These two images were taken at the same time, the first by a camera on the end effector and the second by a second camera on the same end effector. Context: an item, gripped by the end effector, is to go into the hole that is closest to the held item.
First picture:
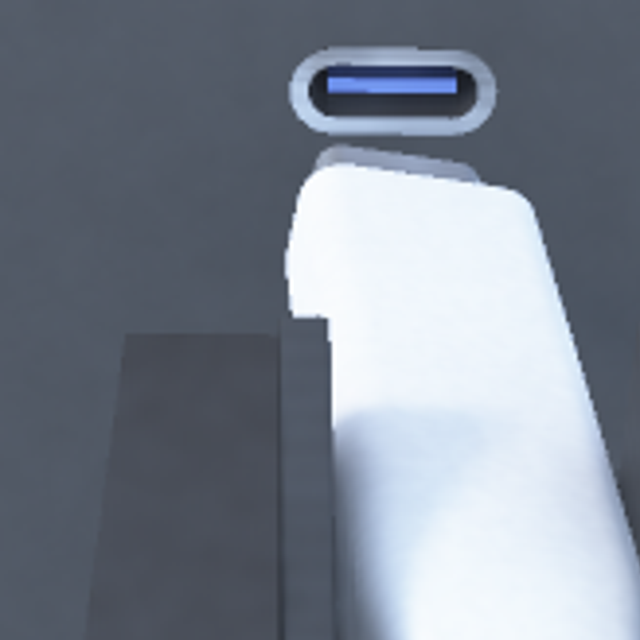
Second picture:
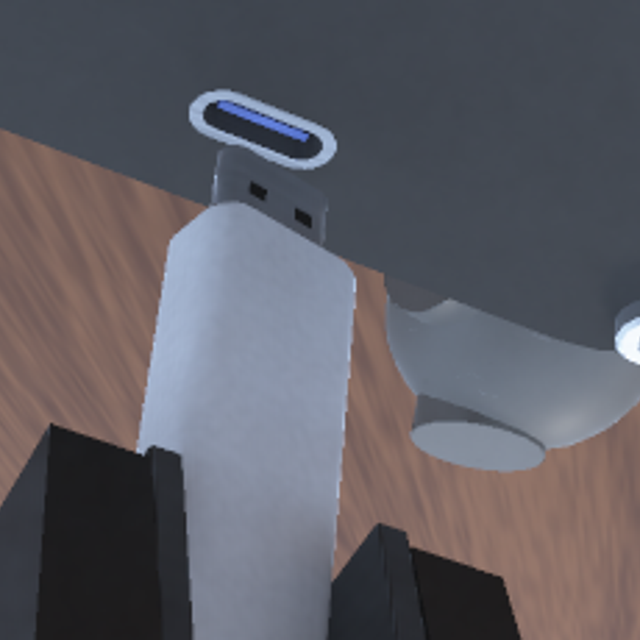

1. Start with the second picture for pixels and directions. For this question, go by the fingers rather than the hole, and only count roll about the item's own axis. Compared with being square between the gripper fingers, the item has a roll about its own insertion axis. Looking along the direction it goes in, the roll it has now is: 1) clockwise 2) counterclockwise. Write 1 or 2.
1

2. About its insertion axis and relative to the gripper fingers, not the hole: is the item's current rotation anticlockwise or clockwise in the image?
clockwise

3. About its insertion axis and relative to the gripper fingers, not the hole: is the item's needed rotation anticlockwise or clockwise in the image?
anticlockwise

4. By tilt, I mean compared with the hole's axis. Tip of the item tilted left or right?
Right

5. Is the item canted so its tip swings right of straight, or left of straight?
Right

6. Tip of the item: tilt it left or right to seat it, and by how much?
Left by 2°

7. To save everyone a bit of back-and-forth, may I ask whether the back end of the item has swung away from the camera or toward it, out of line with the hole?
Toward

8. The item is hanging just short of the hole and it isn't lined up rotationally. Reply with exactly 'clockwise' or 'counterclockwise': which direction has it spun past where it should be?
clockwise

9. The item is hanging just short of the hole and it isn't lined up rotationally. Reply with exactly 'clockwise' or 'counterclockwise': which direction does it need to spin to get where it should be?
counterclockwise

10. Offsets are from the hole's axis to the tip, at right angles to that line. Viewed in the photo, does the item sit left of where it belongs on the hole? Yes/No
No

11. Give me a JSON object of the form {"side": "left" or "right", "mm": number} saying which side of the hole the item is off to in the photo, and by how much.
{"side": "right", "mm": 1}

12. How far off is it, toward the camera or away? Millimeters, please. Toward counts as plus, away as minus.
+2 mm
